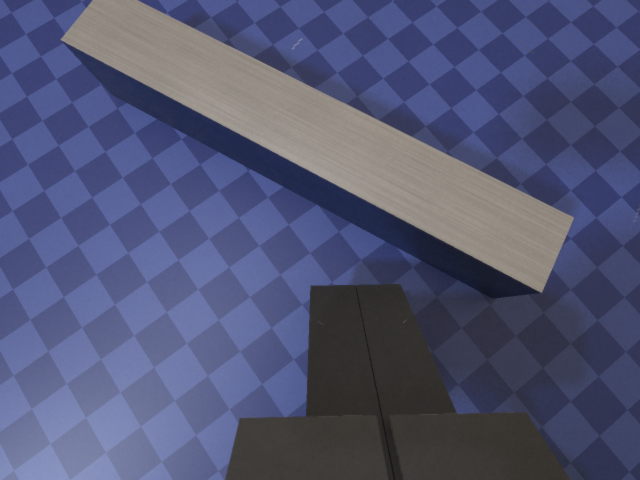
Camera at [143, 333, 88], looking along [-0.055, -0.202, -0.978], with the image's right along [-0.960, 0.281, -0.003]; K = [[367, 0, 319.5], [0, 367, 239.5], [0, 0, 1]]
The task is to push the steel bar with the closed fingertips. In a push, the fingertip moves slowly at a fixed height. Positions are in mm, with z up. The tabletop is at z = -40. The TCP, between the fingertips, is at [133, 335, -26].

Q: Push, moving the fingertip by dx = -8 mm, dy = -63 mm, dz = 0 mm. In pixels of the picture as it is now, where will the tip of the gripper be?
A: [321, 125]

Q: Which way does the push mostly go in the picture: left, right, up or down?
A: up

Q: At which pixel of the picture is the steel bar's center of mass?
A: [304, 146]

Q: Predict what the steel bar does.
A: It slides, and turns counterclockwise by about 25° (seen from above).

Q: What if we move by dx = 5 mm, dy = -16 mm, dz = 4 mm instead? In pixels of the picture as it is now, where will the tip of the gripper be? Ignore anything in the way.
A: [322, 266]

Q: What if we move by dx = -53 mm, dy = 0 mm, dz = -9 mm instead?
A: [502, 270]

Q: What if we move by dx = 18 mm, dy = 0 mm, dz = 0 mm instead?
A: [297, 332]

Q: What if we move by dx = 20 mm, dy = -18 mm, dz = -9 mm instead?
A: [277, 279]
